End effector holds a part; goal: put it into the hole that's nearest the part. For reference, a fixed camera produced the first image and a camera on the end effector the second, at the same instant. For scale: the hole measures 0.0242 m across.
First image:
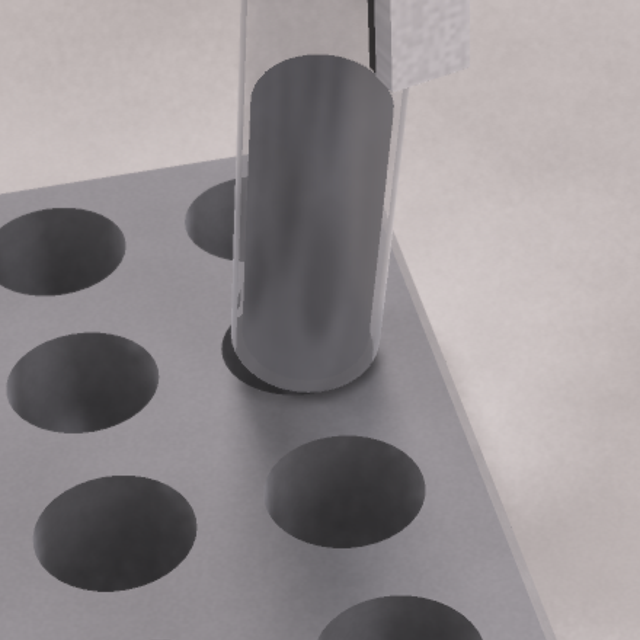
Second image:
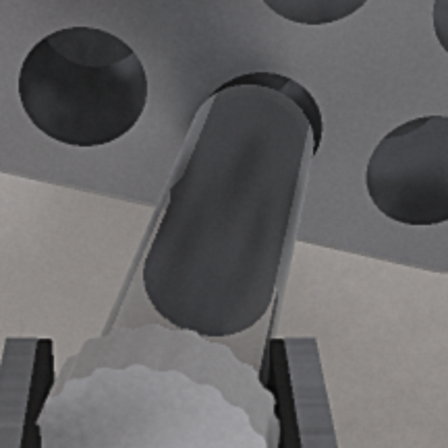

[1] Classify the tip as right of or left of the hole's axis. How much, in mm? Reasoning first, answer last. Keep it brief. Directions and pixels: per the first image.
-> Tip at (305, 337), hole at (296, 344)
Gap along the axis ≈ 2.3 mm
Pushed straight in, it lands at (305, 348)
Its miss has a component of 8.8 px right
Scale that way ≈ 6.25 px/mm
Offset = 8.8 / 6.25 = 1.4 mm
Final answer: 1.4 mm right
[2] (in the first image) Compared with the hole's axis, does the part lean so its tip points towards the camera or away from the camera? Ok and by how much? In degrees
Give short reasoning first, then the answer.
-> If it were straight, the part would be seen about 50° from end-on
It's seen about 40° from end-on
Its rear end leans 50 - 40 = 10° towards the camera, so its tip points away from the camera
Final answer: 10° away
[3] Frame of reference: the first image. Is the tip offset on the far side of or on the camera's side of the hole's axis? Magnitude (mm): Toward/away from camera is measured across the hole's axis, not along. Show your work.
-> The first image: tip at (305, 337), hole at (296, 344)
The second image: tip at (251, 140), hole at (259, 131)
Let g be the gap along the axis, d the offset away from the first image's camera, and s the offset to the right in the first image
s ≈ 1.4 mm
In the first image it looks 1.1 mm out along the axis: 0.76 g + 0.65 d = 1.1
In the second image it looks -1.7 mm across the axis (right is positive): 0.81 d - 0.59 s = -1.7
Solving: g = 2.4 mm, d = -1.1 mm
Final answer: 1.1 mm to the camera's side
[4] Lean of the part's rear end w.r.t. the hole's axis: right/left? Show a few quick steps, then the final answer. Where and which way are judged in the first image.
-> Tip at (305, 337)
50 mm back along its center line: (321, 109)
If it were straight, that would be at (289, 69)
The difference has a component of 29.6 px right
At about 7.06 px/mm, that's 29.6 / 7.06 = 4.2 mm
Its rear end leans asin(4.2 / 50) = 5° that way, so its tip points left
Final answer: right
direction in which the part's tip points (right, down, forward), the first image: [-0.06, 0.57, 0.82]
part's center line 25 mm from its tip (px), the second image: (232, 202)
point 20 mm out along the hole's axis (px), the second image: (267, 179)
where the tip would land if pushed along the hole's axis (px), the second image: (251, 135)
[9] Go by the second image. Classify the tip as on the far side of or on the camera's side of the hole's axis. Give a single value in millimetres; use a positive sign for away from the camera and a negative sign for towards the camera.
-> 0.5
